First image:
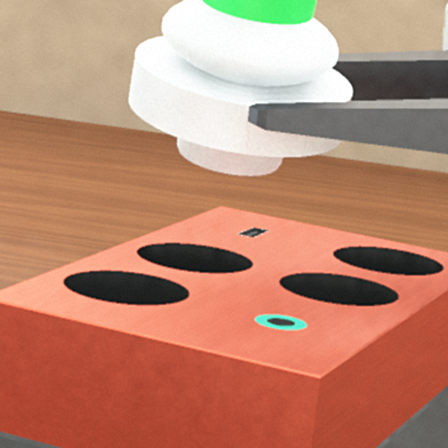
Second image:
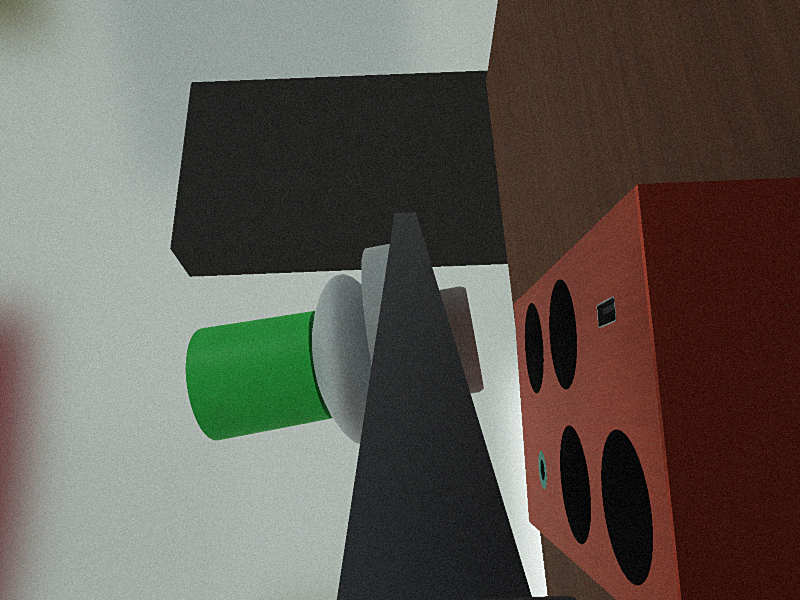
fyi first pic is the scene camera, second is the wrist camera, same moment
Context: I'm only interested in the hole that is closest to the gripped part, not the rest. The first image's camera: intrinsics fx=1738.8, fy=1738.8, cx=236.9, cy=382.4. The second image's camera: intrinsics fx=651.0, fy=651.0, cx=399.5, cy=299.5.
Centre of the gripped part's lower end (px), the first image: (228, 156)
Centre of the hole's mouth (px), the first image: (195, 257)
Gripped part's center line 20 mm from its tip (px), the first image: (241, 85)
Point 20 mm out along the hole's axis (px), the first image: (203, 184)
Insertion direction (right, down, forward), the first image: [-0.11, 0.95, 0.31]
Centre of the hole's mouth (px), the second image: (561, 334)
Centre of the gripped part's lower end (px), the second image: (474, 337)
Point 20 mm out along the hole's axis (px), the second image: (492, 336)
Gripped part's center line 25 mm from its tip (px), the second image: (383, 353)
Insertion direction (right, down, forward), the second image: [1.00, -0.04, 0.00]
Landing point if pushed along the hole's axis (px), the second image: (573, 334)
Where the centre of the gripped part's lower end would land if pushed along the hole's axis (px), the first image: (217, 250)

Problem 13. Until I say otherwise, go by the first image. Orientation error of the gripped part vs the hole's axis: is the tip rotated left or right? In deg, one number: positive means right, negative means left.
-3.8

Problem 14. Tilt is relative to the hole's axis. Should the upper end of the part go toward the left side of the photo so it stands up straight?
Yes

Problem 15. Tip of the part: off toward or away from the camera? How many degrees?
Away, 9.0°

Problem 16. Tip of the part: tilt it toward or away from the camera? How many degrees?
Toward, 9.0°

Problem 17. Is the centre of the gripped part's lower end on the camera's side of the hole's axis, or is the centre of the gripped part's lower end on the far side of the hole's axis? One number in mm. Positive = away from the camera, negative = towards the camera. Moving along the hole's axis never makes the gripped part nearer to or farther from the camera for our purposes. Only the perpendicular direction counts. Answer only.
10.7

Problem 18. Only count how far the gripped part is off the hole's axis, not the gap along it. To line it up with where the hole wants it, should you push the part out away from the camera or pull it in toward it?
Pull in
